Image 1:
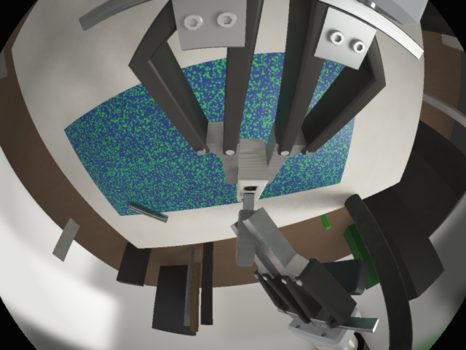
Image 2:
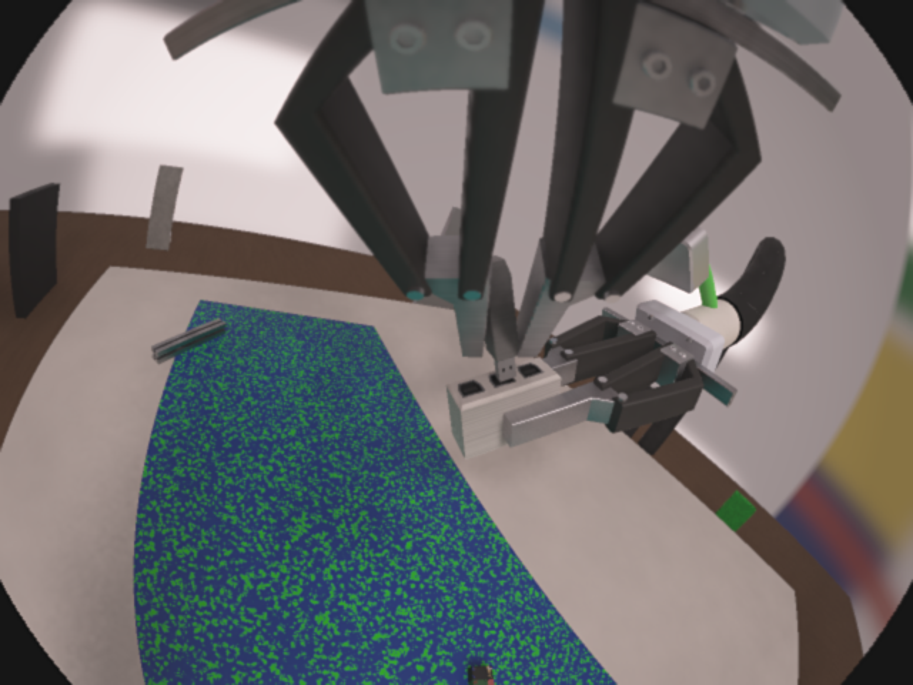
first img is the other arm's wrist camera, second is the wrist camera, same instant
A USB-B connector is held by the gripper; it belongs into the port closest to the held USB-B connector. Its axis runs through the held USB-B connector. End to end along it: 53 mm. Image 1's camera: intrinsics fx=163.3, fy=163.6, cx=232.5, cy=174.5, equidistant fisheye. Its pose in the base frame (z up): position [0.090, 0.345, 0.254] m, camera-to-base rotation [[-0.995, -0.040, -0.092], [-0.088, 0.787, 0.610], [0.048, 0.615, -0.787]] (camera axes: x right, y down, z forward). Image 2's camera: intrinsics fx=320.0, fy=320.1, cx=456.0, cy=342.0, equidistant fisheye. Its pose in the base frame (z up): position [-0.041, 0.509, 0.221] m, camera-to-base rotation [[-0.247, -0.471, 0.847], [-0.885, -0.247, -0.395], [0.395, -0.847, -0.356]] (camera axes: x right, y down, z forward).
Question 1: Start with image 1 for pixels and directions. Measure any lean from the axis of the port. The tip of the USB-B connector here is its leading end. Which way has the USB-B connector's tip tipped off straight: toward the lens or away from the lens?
Toward the lens, by 4°.
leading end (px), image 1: (248, 195)
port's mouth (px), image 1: (248, 194)
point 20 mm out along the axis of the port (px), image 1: (249, 220)
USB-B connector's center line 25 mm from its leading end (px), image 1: (246, 228)
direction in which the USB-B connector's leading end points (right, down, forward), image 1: [0.07, -0.94, 0.33]
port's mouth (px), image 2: (500, 378)
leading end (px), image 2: (505, 375)
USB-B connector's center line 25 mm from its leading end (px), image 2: (499, 325)
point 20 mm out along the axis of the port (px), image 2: (500, 340)
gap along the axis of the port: 1.0 mm
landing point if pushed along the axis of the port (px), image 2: (505, 377)
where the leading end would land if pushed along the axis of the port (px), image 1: (248, 193)
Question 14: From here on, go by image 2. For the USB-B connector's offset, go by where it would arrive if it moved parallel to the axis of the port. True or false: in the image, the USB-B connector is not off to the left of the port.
True
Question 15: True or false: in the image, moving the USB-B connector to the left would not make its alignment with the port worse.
True
